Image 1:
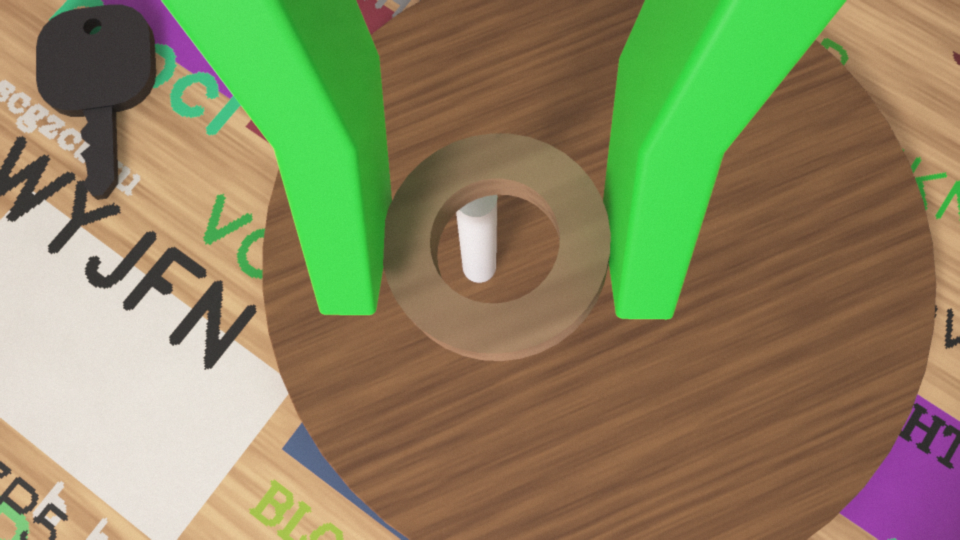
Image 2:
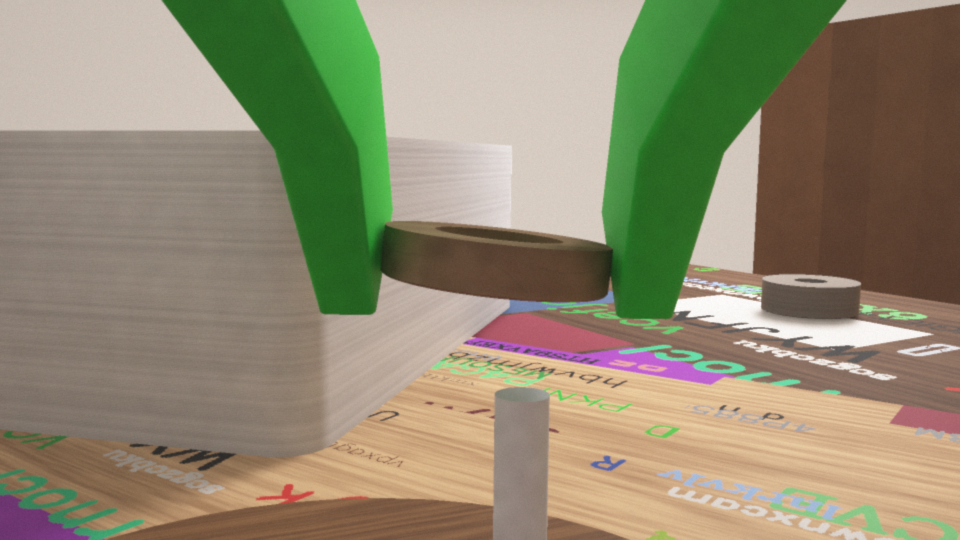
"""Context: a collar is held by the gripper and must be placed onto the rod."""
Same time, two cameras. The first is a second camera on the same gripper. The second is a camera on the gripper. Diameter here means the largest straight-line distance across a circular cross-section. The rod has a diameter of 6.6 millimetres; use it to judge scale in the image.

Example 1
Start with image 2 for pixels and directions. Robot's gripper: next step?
Swing the collar's rear end 6° left, pivoting on its lower end. Shift the collar 3.7 mm right and 12.5 mm towards the camera. Then slide it straight on.
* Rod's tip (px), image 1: (475, 197)
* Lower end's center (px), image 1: (498, 253)
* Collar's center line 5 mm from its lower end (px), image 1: (495, 242)
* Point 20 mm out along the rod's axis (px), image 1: (473, 143)
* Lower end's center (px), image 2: (493, 281)
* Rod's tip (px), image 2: (522, 394)
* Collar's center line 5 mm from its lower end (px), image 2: (497, 244)
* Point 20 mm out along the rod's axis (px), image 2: (524, 226)
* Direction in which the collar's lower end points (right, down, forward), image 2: [-0.11, 0.99, 0.12]
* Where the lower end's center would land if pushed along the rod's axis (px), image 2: (492, 368)
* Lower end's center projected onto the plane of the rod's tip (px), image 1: (498, 275)
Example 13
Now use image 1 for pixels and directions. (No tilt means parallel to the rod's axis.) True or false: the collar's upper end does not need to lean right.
false
